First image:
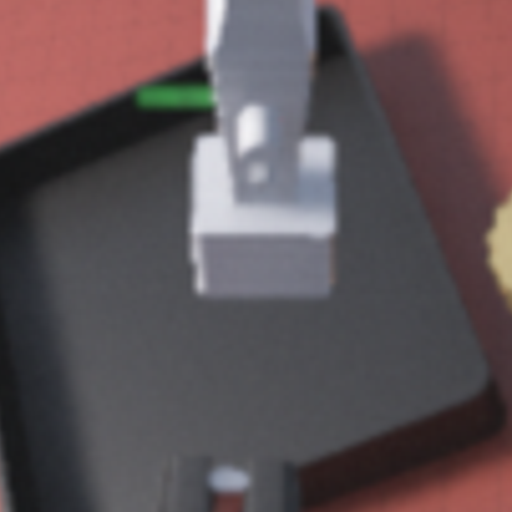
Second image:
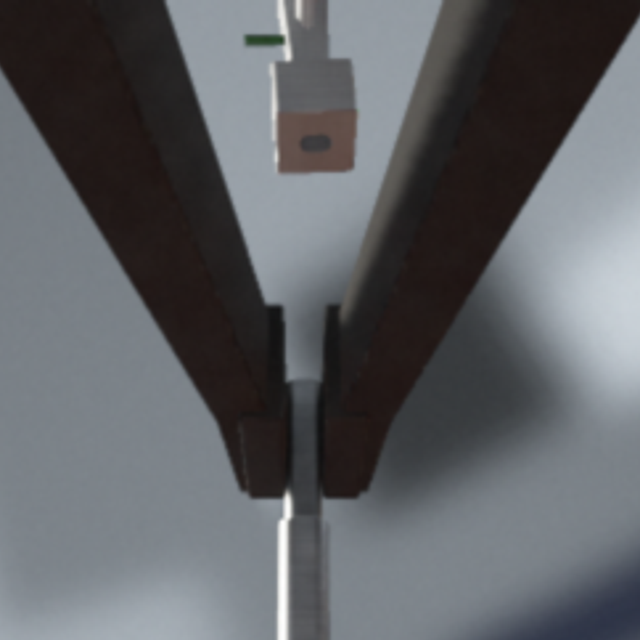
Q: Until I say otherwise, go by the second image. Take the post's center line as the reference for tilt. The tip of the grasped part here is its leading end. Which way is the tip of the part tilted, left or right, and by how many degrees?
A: Right, 3 degrees
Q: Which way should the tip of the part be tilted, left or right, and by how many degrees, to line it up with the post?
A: Left, 3 degrees
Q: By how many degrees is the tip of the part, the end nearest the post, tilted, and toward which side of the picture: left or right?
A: 3° to the right
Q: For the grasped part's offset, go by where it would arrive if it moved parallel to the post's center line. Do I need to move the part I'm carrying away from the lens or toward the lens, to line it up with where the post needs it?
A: I need to move it toward the lens.
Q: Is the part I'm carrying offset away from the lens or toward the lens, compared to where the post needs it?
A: It's offset away from the lens.
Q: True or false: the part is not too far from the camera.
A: False
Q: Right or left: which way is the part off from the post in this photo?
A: It's off to the right.
